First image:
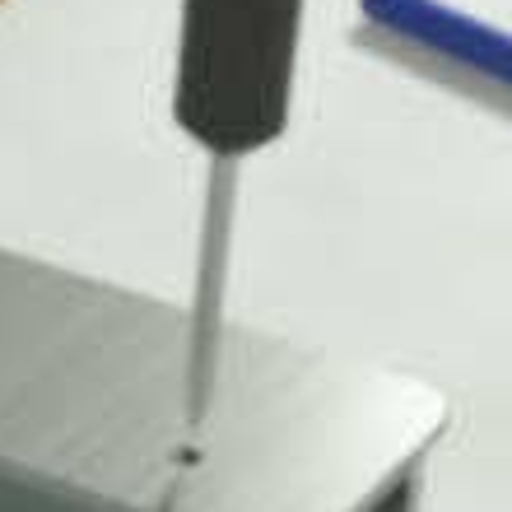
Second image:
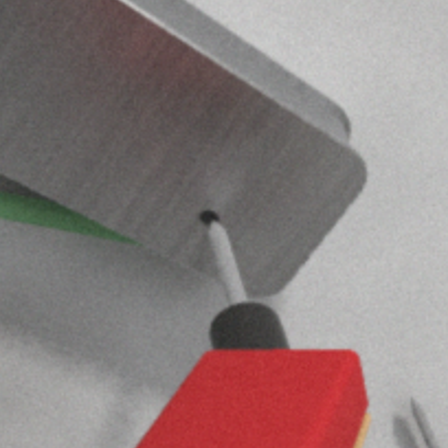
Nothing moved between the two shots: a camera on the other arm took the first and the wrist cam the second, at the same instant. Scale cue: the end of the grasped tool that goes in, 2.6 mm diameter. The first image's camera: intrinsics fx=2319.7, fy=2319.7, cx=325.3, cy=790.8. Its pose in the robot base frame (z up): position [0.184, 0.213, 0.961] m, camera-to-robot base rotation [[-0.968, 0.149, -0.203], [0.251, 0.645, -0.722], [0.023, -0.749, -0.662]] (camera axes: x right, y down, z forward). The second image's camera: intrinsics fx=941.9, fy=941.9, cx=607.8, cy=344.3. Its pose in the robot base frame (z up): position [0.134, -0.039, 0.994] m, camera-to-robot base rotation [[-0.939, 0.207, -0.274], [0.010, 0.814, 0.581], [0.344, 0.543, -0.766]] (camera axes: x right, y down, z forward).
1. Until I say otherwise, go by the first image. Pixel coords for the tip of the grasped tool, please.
[193, 434]

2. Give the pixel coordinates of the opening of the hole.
[186, 456]

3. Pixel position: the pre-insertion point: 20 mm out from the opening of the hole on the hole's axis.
[182, 263]

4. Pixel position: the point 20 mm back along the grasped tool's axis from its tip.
[215, 244]

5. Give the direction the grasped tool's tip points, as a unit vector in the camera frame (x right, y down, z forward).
[-0.13, 0.72, 0.68]

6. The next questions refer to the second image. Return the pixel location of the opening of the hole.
[208, 218]

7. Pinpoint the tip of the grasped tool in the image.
[213, 221]

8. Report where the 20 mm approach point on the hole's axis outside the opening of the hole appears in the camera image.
[211, 278]

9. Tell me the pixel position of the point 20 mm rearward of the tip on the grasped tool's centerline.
[232, 285]

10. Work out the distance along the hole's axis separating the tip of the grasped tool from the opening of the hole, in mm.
2.1

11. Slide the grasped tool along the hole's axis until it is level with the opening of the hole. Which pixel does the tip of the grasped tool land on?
[213, 215]

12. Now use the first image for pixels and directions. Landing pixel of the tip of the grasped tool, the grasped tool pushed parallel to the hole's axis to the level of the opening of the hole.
[193, 453]

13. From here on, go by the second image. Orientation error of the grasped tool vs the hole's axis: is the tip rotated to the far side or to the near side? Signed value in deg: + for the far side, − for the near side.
-2

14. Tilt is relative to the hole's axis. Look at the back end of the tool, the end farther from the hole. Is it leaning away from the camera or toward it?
Away

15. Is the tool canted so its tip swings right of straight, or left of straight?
Left

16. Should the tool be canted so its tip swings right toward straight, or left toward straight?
Right

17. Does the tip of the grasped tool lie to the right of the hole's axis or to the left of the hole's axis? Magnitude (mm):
0.7 mm right

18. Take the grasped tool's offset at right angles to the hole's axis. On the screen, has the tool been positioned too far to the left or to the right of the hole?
It has been positioned too far to the right.

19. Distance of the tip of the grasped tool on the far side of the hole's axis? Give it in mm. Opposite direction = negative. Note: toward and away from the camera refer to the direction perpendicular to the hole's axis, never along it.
-0.5
